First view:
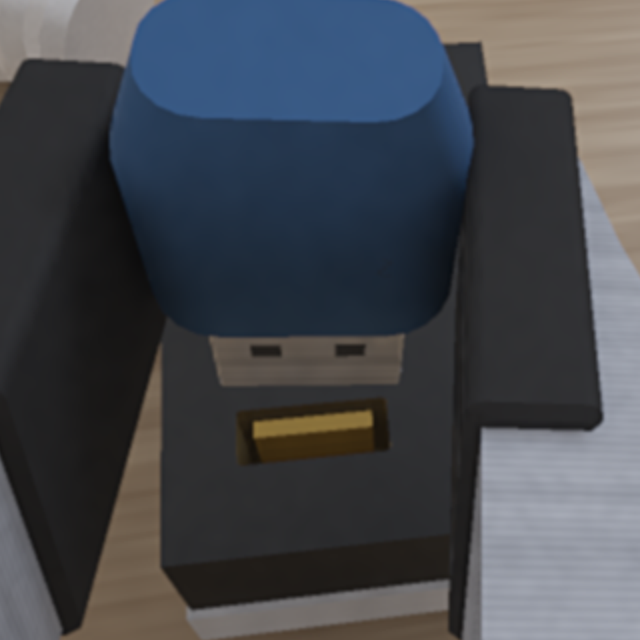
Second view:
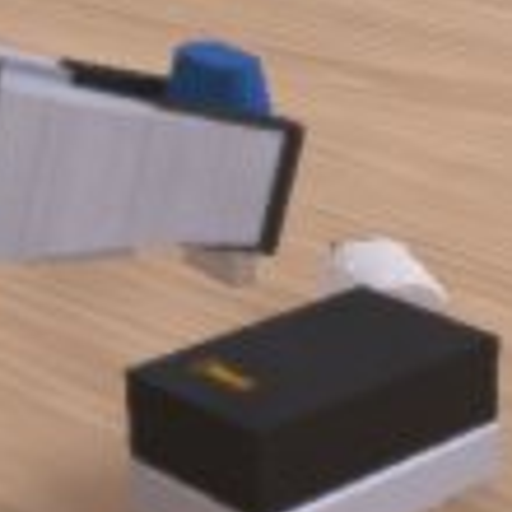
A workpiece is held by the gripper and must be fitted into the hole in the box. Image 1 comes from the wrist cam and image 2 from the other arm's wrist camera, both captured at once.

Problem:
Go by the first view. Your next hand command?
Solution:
Tilt the workpiece's upper end 2° to the left, pivoting on its lower end. Roll it 4° anticlockwise, as seen from its upper end. Shift the workpiece 0.9 mm to the left and 1.2 mm further from the camera. Then push it straight in.

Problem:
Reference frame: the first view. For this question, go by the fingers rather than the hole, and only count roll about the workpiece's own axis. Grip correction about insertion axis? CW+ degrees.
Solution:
+4°

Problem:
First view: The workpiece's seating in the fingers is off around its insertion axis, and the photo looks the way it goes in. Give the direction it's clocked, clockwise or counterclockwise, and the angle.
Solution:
counterclockwise, 4°

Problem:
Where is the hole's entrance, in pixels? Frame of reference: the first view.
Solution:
(313, 430)

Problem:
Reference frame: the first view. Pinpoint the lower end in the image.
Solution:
(311, 356)

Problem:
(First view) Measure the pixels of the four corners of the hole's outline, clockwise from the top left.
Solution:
(235, 410), (386, 396), (391, 450), (236, 466)

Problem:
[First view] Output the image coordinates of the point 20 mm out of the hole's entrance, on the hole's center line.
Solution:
(291, 321)

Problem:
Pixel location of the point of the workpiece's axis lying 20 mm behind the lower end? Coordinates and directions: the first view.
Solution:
(300, 199)

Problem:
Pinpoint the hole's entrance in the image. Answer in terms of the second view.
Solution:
(225, 374)

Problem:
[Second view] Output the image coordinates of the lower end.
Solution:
(219, 272)

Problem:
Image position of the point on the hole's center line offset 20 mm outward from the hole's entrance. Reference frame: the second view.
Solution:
(220, 247)

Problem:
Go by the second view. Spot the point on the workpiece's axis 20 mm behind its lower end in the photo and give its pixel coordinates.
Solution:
(218, 139)

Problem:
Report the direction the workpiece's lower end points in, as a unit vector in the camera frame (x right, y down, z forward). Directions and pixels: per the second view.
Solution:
[-0.01, 0.88, 0.48]

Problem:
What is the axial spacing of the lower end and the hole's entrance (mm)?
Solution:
16.7

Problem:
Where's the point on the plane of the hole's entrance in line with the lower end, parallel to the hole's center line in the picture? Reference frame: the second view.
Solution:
(224, 378)

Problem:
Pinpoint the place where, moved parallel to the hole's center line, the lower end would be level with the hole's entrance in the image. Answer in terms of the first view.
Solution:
(326, 442)

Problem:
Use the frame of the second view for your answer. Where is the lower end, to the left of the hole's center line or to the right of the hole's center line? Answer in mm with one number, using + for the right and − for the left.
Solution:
-0.2

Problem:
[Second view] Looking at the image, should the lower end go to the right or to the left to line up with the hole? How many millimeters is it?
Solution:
0.2 mm right
